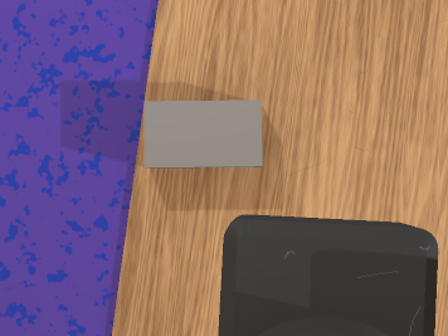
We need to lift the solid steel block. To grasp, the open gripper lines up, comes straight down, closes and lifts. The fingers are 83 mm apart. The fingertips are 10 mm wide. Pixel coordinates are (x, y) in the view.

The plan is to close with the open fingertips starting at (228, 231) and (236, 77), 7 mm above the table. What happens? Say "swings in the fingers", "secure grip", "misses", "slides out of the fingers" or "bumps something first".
secure grip
